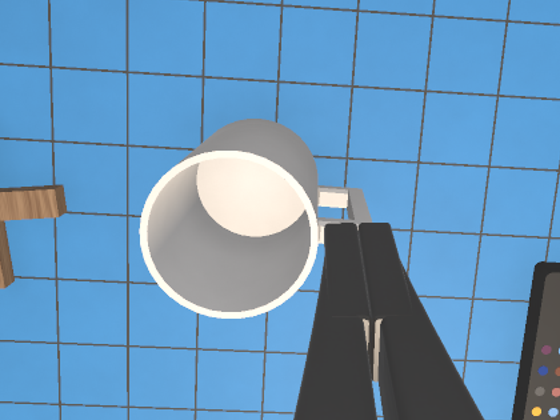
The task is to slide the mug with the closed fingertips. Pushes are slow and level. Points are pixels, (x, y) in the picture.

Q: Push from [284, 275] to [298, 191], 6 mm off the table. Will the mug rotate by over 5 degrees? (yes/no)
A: yes
